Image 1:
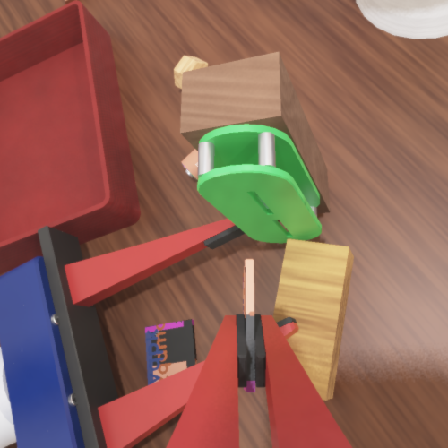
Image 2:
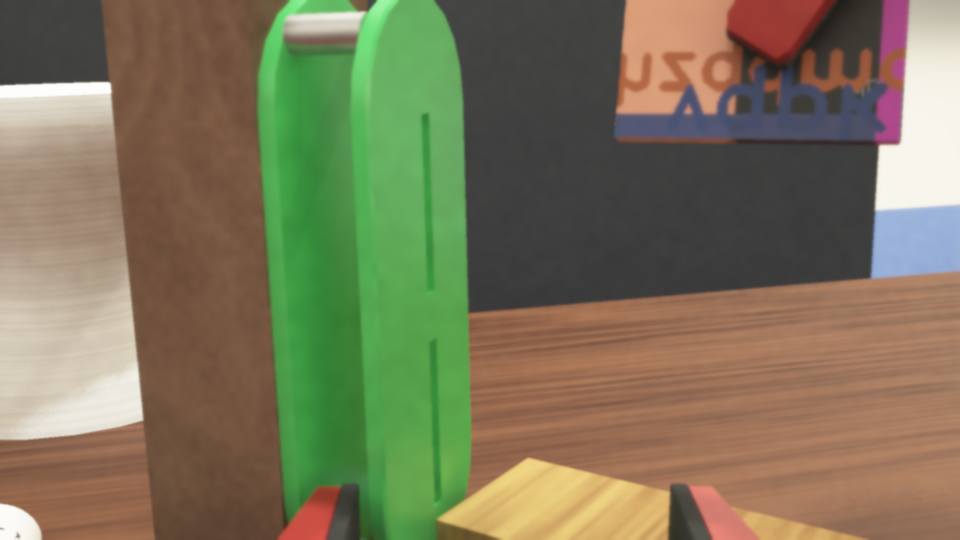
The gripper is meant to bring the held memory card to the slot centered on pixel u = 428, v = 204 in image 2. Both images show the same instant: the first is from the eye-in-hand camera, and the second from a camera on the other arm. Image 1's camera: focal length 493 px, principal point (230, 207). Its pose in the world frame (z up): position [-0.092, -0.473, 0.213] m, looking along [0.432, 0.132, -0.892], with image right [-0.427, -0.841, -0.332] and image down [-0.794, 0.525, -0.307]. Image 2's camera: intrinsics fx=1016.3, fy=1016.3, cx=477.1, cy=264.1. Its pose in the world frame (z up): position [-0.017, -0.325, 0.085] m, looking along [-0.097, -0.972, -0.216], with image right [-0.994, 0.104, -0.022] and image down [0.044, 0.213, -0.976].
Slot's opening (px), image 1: (261, 203)
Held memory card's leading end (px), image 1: (247, 268)
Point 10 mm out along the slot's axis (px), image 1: (261, 232)
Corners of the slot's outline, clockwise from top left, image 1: (246, 191), (254, 190), (274, 214), (267, 214)
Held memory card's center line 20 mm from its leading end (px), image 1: (248, 343)
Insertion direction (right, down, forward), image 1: [0.00, -0.95, 0.33]
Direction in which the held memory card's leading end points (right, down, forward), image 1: [0.00, -0.95, 0.33]
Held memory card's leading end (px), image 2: (624, 43)
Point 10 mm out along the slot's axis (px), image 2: (498, 207)
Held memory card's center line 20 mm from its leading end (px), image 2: (794, 40)
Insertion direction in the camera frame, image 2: [-0.93, -0.06, 0.35]
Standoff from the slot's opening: 26.3 mm
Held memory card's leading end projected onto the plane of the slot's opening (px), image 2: (427, 47)
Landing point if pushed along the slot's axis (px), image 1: (246, 181)
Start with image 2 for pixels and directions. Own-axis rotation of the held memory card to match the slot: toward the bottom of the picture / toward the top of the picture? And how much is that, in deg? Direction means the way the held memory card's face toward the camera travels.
19° down
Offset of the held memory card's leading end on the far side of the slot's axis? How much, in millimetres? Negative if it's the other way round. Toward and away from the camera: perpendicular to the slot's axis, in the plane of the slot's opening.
-0.4
